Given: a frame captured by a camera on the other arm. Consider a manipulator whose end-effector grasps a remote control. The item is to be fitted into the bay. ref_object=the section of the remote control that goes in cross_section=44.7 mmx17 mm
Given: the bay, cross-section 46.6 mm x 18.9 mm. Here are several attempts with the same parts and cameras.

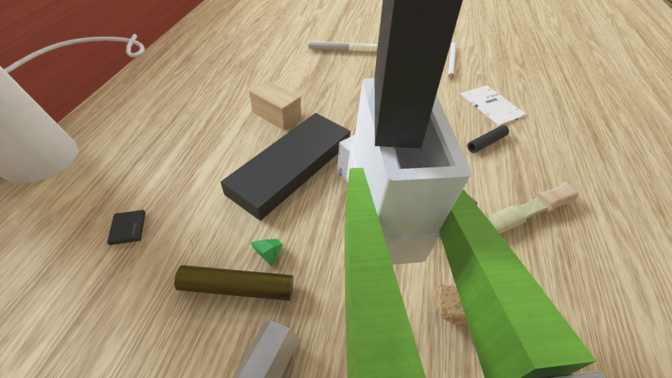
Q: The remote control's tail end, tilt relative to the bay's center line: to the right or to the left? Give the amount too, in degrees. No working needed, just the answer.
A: 2.9 degrees left
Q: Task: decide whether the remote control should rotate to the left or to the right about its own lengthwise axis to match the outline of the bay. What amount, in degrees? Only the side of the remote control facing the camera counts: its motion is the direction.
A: 10.3 degrees right
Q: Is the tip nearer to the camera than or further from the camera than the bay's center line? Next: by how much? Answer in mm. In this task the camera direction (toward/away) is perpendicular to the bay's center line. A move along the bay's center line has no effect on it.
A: 4 mm further
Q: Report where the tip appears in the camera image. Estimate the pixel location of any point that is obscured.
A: (395, 109)
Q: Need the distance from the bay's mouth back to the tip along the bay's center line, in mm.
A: 1

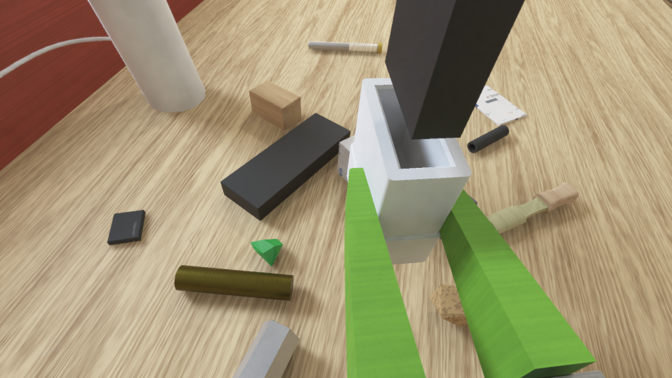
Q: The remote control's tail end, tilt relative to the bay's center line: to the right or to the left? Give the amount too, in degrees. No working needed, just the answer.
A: 0.0 degrees
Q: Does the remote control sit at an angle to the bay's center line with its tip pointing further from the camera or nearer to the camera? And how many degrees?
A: 0.1 degrees further
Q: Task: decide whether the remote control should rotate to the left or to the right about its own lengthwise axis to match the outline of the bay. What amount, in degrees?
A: 0.0 degrees
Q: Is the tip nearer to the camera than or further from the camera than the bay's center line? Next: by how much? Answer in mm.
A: 0 mm
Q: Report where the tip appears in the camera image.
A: (418, 97)
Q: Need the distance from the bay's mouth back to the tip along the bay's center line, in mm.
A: 12

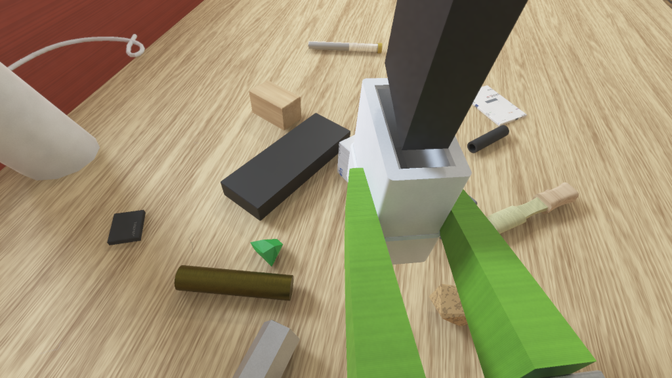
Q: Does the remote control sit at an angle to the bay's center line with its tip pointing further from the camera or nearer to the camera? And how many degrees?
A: 8.4 degrees further
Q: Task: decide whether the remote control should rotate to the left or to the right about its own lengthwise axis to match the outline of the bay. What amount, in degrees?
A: 2.2 degrees right
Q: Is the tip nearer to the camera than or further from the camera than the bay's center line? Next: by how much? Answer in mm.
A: 3 mm further
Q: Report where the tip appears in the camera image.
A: (413, 103)
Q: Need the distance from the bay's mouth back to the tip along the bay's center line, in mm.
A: 7

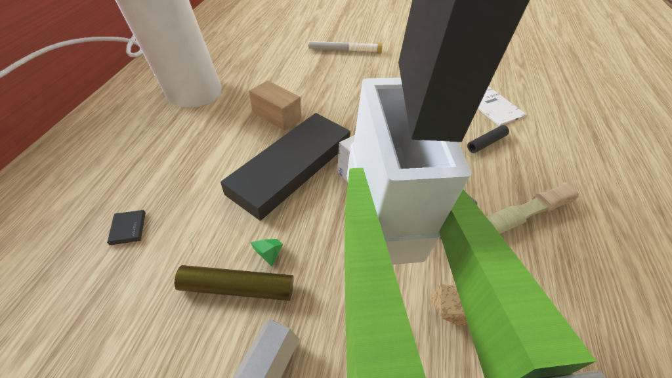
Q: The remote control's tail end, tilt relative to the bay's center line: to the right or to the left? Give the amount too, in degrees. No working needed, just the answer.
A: 0.0 degrees
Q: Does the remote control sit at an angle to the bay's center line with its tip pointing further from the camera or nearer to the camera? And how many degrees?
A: 0.0 degrees
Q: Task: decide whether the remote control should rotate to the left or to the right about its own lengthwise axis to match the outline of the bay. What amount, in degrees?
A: 7.3 degrees right
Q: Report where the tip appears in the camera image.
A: (426, 99)
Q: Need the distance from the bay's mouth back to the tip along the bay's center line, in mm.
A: 12

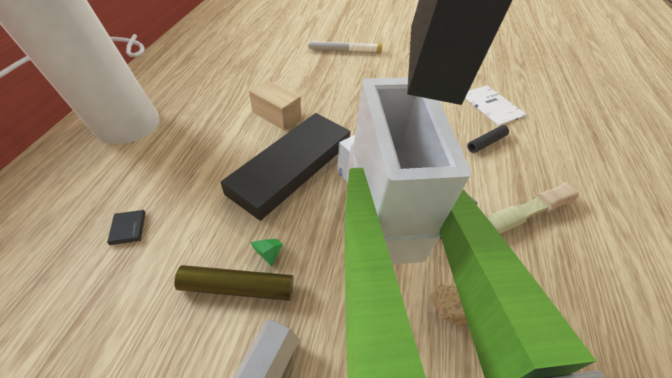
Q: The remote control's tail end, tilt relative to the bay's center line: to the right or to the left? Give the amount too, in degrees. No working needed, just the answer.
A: 2.6 degrees right
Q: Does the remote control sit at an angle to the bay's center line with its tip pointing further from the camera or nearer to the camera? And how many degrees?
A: 2.0 degrees nearer
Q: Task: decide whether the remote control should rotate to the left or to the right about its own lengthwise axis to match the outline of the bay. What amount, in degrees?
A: 16.2 degrees right
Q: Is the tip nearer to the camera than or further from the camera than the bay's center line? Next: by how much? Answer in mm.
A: 3 mm further
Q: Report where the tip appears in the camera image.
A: (433, 62)
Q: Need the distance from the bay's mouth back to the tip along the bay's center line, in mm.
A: 25

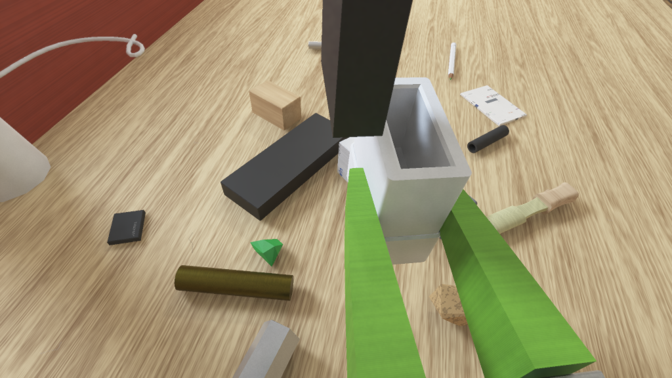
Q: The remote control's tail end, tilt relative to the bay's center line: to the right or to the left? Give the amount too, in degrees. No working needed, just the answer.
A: 0.0 degrees
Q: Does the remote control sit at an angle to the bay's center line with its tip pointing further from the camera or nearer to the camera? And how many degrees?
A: 0.0 degrees
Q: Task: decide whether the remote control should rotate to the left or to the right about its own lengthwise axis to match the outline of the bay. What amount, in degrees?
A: 0.0 degrees
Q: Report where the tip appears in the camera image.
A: (348, 96)
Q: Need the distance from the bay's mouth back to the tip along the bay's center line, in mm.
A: 10

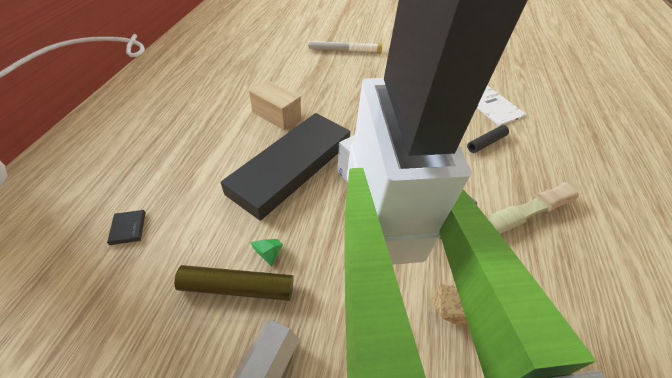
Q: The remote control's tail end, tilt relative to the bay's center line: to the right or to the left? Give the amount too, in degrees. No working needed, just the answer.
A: 0.0 degrees
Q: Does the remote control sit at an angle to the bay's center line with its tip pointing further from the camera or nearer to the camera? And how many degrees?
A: 0.0 degrees
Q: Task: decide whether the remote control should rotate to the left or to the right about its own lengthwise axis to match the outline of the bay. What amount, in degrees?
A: 0.0 degrees
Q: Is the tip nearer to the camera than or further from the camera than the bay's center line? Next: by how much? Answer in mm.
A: 0 mm
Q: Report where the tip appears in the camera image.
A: (415, 113)
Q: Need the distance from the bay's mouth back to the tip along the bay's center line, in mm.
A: 4

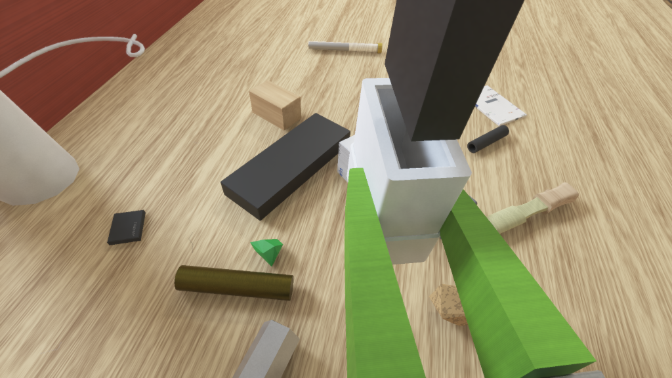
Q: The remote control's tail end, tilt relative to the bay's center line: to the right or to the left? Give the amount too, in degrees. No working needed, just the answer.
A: 0.0 degrees
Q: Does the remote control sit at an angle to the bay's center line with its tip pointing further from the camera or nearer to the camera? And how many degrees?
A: 0.0 degrees
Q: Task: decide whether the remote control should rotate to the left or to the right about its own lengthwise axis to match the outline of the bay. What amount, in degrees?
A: 0.0 degrees
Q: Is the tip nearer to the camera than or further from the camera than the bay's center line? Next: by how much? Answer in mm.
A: 0 mm
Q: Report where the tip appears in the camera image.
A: (418, 99)
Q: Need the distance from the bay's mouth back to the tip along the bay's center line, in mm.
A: 11
